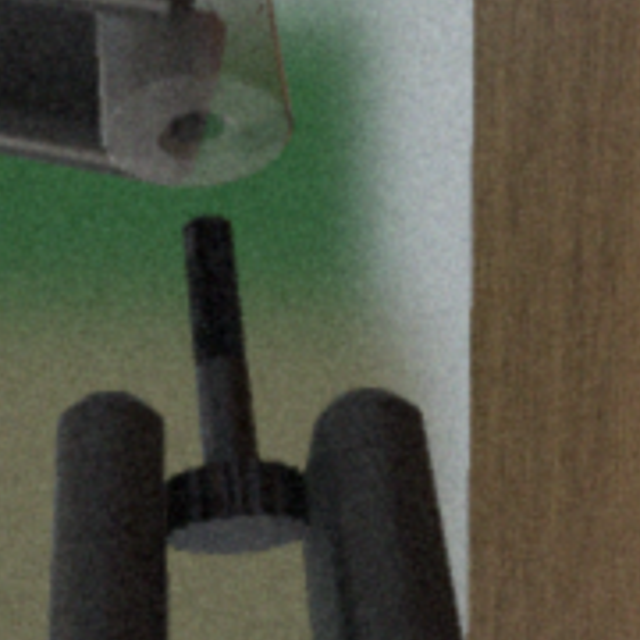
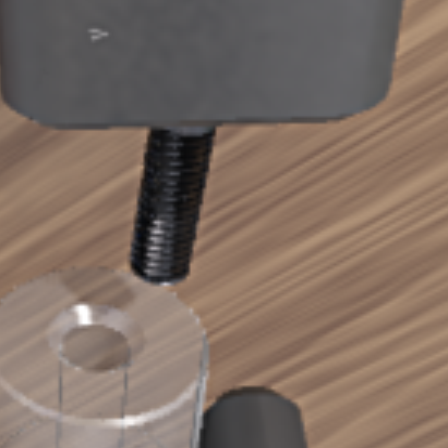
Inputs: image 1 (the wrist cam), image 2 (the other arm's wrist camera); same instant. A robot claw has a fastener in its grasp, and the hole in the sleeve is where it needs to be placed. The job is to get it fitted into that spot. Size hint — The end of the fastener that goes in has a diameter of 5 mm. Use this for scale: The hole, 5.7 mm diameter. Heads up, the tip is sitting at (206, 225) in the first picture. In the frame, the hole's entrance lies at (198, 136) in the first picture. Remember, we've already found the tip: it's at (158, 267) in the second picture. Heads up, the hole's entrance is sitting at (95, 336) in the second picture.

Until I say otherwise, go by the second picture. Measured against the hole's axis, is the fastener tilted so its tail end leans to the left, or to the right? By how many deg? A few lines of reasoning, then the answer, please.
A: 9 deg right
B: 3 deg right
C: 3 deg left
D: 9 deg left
Tip at (158, 267)
10 mm back along its center line: (176, 164)
If it were straight, that would be at (168, 163)
The difference has a component of 7.9 px to the right
At about 13.44 px/mm, that's 7.9 / 13.44 = 0.6 mm
Its tail end leans asin(0.6 / 10) = 3° that way, so its tip points to the left
Answer: B
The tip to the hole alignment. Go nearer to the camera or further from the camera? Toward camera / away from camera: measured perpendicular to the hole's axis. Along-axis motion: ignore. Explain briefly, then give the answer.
The second picture: tip at (158, 267), hole at (95, 336)
The first picture: tip at (206, 225), hole at (198, 136)
Let g be the gap along the axis, d the offset away from the second picture's camera, and s the offset to the right in the second picture
s ≈ 4.6 mm
In the second picture it looks 5.8 mm out along the axis: 0.73 g + 0.68 d - 0.02 s = 5.8
In the first picture it looks -0.1 mm across the axis (right is positive): 0.98 d - 0.21 s = -0.1
Solving: g = 7.2 mm, d = 0.9 mm
Answer: Nearer
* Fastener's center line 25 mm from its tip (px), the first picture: (234, 492)
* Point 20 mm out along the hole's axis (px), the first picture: (218, 324)
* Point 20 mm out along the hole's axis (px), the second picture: (108, 134)
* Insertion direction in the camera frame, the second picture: [-0.01, 0.88, 0.48]
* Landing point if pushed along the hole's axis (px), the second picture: (152, 335)
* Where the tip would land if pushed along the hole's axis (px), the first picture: (200, 163)
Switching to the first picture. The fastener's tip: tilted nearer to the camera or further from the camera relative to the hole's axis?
Nearer
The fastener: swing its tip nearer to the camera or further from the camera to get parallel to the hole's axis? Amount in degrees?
Further, 3 deg
